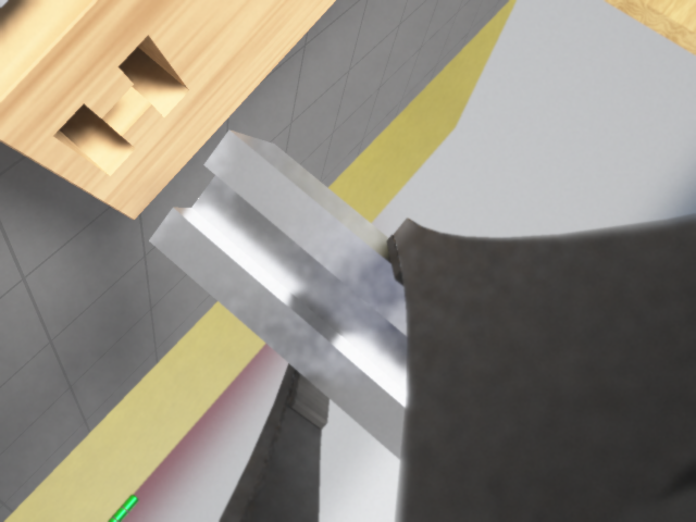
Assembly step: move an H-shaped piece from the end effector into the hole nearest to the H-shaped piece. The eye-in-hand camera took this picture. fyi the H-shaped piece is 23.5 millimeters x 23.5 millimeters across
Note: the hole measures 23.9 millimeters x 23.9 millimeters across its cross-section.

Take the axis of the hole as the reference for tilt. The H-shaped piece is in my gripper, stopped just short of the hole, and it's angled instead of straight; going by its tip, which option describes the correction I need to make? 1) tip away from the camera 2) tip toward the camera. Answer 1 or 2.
1
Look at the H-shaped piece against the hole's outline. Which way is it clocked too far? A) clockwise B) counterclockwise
B
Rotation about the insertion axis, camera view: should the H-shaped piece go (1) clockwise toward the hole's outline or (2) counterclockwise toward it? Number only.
1
